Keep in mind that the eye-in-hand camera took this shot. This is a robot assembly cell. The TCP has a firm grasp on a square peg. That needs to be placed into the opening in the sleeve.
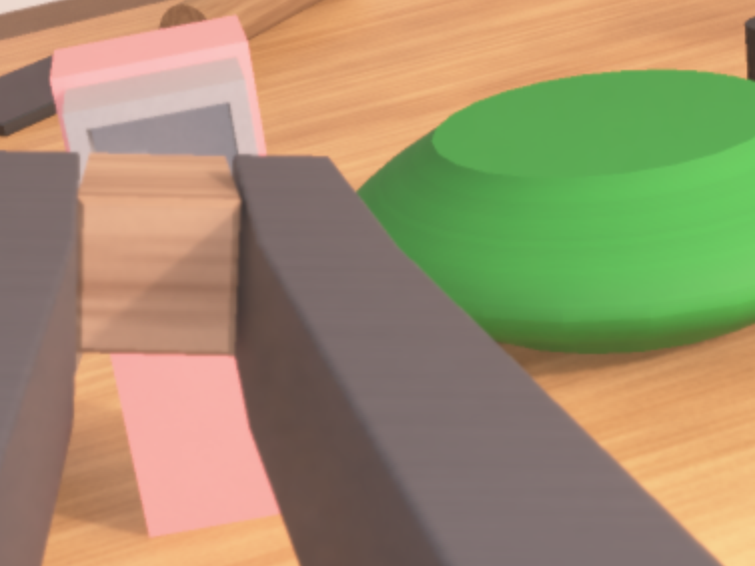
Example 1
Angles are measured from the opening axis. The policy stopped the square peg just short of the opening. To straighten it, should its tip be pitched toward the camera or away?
Its tip should be pitched toward the camera.
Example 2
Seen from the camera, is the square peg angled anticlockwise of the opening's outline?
No
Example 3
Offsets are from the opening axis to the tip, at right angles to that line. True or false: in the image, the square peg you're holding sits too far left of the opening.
True
